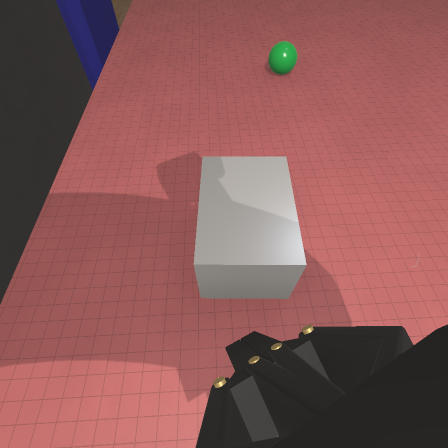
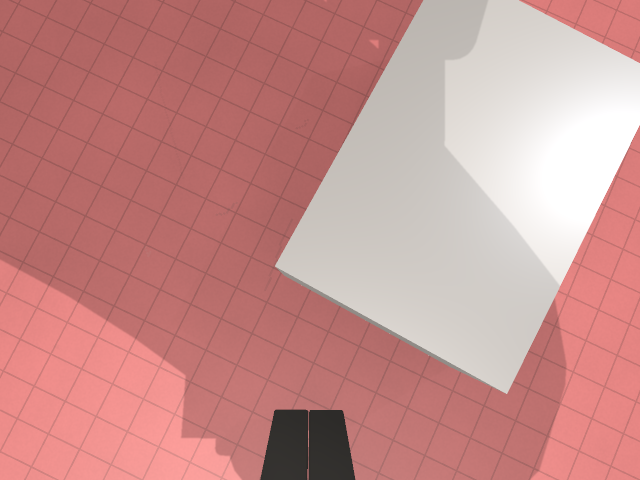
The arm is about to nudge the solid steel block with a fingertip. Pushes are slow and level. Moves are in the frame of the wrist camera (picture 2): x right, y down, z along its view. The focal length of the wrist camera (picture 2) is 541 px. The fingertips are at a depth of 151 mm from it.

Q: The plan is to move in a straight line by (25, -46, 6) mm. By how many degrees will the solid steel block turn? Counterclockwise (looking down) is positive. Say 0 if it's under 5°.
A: 0

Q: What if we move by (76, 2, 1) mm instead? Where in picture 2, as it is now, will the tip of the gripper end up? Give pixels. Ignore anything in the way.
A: (578, 451)

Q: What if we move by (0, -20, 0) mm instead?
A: (308, 371)
